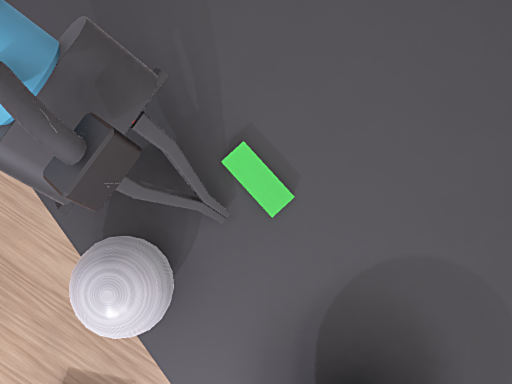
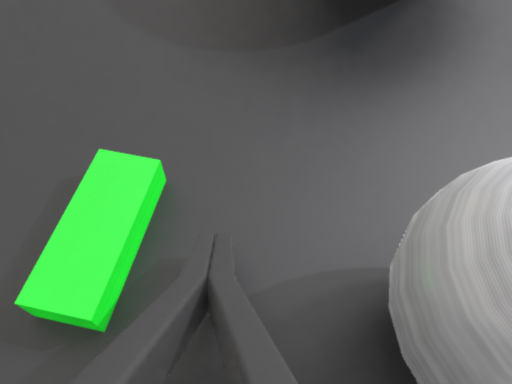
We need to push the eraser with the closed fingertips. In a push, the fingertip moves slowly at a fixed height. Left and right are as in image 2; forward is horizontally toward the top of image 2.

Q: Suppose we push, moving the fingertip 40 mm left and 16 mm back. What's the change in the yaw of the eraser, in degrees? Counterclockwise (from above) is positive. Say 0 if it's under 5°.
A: -26

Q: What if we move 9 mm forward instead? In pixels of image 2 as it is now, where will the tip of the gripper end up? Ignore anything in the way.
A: (217, 224)
